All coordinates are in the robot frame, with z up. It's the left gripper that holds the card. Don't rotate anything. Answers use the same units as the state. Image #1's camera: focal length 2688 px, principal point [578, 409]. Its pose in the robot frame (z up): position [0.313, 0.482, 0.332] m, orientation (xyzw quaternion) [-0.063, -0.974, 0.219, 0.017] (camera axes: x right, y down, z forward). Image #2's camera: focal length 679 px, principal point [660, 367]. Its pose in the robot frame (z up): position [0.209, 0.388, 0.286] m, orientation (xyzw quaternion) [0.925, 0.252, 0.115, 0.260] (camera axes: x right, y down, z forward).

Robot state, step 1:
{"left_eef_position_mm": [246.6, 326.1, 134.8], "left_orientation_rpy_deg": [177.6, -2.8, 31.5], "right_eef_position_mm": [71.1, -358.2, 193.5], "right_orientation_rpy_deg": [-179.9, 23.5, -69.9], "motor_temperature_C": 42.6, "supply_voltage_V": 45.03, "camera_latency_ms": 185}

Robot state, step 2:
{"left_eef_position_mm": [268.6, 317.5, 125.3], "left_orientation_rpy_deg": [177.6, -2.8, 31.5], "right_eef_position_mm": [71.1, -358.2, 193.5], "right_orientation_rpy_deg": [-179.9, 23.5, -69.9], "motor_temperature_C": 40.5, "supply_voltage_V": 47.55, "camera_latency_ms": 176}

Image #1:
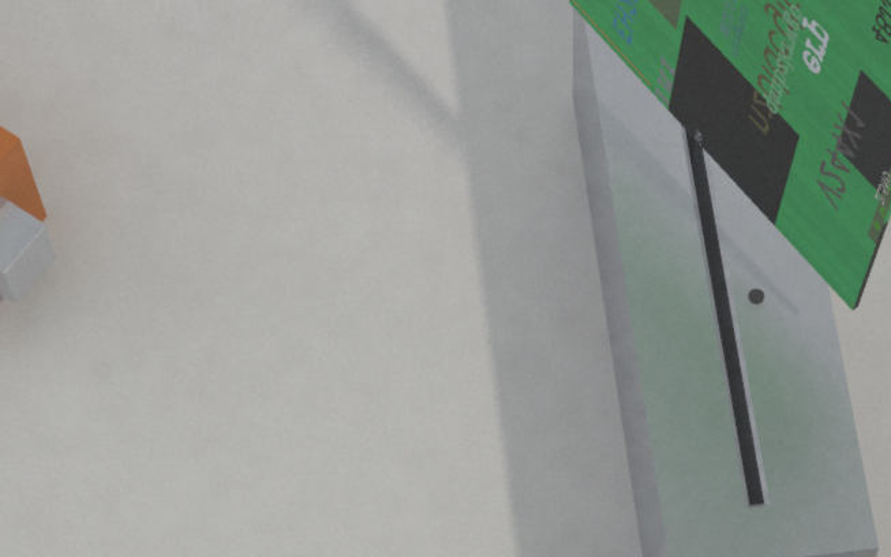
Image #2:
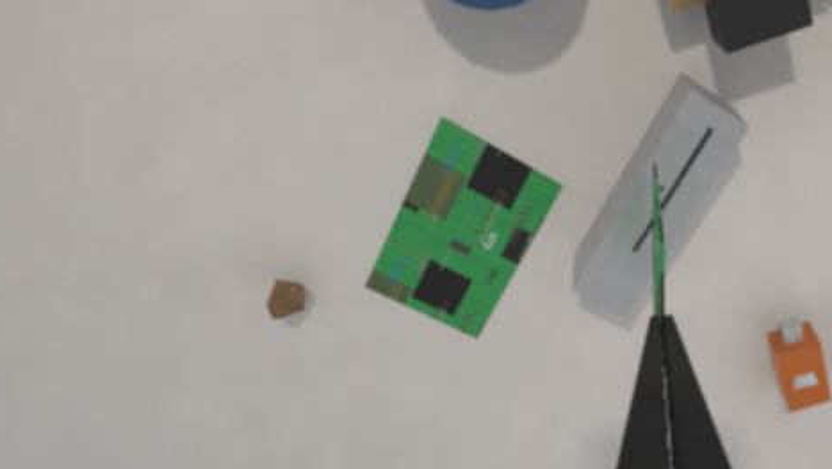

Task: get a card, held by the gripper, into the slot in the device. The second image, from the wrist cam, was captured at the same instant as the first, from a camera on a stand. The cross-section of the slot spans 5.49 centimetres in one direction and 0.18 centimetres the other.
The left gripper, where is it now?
[268.6, 317.5, 125.3]
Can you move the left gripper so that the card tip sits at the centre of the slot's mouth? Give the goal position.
[268.5, 331.5, 112.7]
